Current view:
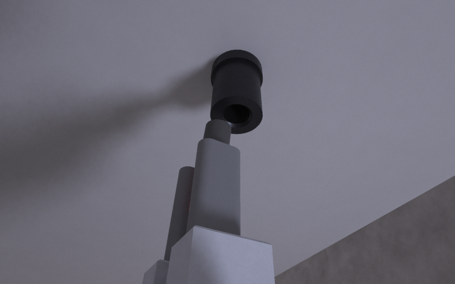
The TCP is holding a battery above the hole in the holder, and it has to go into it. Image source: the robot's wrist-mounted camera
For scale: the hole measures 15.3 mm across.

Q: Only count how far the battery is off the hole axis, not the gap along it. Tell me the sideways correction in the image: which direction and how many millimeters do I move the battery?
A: Right, 10 mm
